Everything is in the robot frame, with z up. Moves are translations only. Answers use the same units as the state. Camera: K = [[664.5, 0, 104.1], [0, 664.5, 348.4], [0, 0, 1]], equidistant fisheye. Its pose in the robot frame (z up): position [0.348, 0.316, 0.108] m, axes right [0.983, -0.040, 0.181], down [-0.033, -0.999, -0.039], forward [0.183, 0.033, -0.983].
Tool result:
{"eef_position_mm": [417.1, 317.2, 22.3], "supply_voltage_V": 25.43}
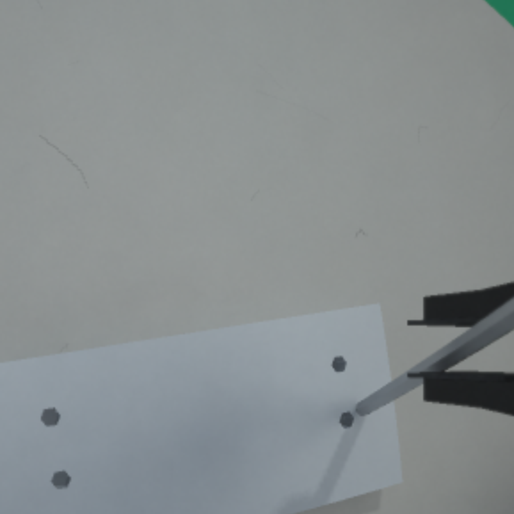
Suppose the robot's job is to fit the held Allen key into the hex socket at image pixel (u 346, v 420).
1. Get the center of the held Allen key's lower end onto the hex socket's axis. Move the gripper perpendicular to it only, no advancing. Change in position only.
[-3.8, -2.2, 0.0]
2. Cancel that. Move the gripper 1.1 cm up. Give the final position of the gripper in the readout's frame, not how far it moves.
[417.1, 317.2, 33.3]
